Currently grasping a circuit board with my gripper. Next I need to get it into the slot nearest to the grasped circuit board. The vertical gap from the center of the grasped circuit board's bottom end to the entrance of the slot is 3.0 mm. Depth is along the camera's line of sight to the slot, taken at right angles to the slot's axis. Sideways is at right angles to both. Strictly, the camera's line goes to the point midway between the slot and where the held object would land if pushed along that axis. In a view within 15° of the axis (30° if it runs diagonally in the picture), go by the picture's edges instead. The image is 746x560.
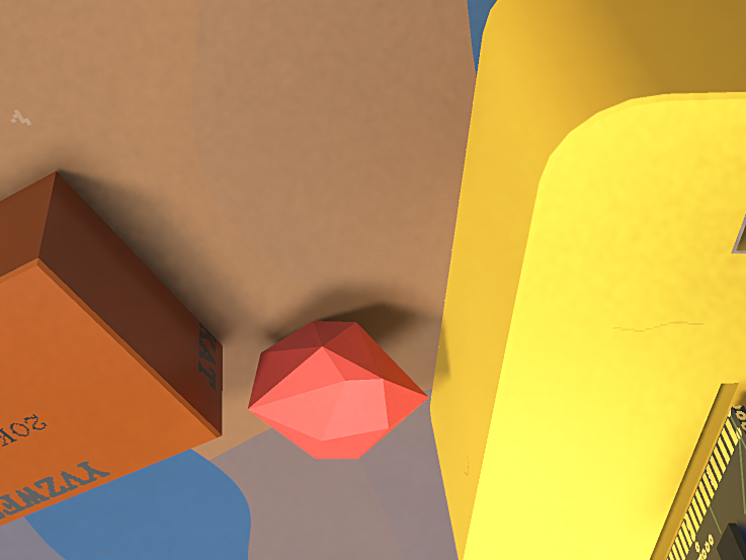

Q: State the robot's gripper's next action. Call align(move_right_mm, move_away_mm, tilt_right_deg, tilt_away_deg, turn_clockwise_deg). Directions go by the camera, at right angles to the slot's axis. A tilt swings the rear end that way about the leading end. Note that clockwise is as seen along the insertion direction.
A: align(0.1, -0.3, 0, 0, 0)
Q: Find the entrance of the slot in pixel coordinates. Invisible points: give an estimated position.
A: [683, 496]
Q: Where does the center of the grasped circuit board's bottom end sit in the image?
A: [689, 515]
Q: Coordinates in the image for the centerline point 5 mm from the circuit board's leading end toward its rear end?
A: [701, 545]
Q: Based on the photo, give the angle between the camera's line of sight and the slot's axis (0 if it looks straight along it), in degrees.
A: 59.0 deg
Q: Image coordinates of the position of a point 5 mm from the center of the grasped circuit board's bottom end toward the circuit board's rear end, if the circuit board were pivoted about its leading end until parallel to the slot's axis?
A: [701, 545]
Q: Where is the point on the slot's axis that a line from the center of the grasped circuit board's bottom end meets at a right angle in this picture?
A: [690, 514]
